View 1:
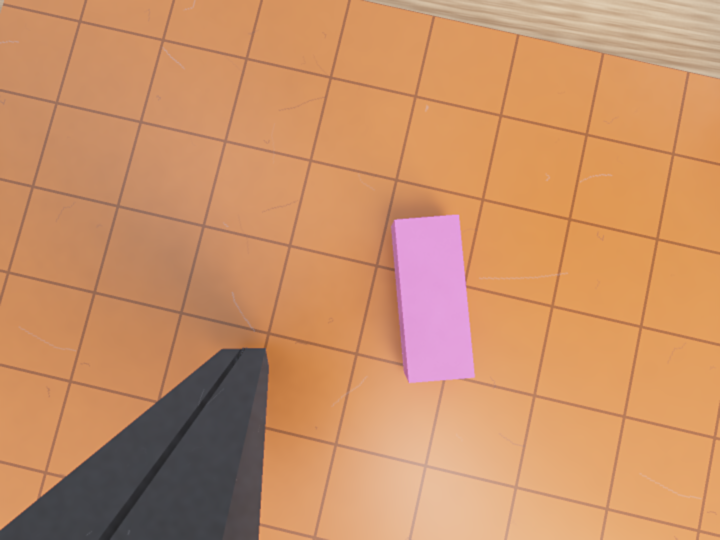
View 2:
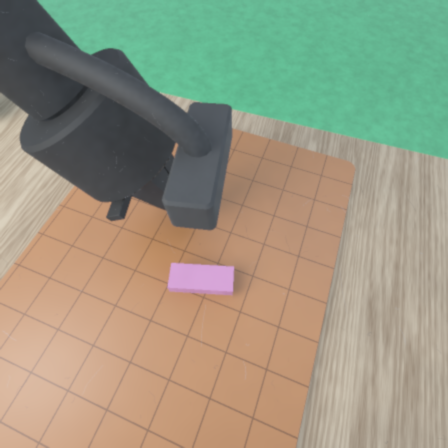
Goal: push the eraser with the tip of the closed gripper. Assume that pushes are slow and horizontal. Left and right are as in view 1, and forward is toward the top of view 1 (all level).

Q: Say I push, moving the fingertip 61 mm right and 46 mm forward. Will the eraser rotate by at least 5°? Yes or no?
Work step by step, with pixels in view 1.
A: The push goes from [246, 355] to [419, 225].
In view 1, it goes mostly right.
The center of mass is at [430, 296].
The push's line passes above the center of mass.
Pushing right, above the center of mass, turns it clockwise.
Answer: Yes
